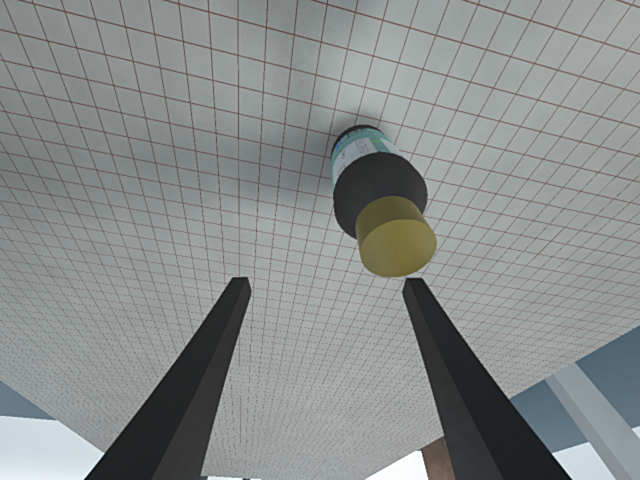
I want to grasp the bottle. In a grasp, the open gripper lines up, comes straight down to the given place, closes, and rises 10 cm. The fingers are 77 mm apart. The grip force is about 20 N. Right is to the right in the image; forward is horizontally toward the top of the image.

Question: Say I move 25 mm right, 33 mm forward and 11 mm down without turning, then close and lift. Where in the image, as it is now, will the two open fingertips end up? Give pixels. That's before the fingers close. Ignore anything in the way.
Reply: [296, 216] and [469, 215]

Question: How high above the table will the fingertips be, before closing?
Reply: 96 mm

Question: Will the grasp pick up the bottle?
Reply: Yes.

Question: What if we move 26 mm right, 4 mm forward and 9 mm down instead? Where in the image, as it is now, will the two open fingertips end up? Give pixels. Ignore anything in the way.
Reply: [301, 266] and [450, 266]

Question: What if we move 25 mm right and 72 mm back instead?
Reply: [305, 356] and [418, 358]
